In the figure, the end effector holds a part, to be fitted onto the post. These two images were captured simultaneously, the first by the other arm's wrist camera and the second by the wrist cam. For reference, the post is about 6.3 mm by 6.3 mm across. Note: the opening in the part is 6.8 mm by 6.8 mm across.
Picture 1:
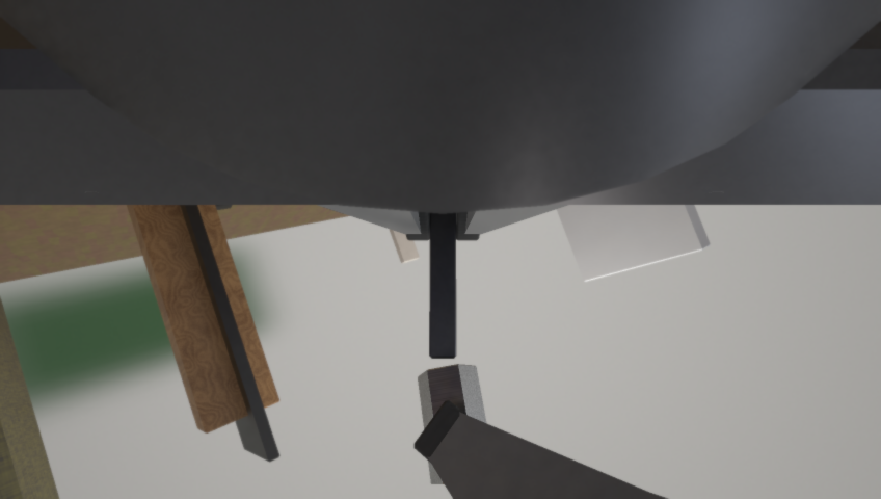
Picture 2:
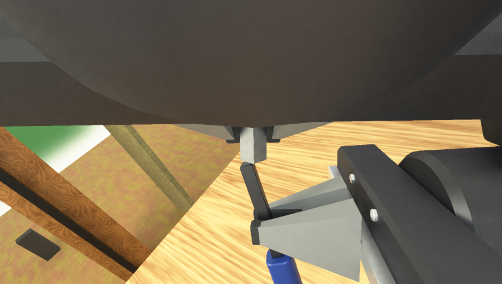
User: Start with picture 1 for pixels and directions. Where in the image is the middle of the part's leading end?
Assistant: [446, 370]

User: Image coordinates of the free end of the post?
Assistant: [442, 357]

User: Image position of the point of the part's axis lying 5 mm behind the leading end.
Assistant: [450, 393]

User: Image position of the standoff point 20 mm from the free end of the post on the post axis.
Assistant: [442, 444]

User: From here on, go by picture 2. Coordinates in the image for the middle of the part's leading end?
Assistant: [253, 156]

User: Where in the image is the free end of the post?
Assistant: [246, 163]

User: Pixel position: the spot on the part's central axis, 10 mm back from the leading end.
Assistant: [253, 137]

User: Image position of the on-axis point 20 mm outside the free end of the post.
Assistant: [232, 124]

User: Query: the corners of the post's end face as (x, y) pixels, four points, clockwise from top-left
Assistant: [242, 162], [252, 159], [250, 163], [240, 166]

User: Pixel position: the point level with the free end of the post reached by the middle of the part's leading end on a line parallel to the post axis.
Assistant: [254, 161]

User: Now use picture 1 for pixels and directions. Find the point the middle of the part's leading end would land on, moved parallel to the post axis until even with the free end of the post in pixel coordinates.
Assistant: [446, 359]

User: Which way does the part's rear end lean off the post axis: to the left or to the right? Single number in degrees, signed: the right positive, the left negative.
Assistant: 9

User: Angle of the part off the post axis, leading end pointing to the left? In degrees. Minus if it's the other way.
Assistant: 9

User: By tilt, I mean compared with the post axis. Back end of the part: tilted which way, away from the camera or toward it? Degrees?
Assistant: Toward the camera, 18°

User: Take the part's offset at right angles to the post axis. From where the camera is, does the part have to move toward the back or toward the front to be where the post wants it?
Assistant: back

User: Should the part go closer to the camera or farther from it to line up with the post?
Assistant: Farther

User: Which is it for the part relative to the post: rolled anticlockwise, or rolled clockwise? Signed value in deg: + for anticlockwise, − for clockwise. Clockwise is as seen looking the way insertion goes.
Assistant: 8

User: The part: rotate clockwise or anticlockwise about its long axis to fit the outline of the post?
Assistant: clockwise

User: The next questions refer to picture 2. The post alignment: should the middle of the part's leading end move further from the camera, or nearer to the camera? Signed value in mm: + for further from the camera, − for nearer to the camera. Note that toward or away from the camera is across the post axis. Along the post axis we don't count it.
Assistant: 1.9
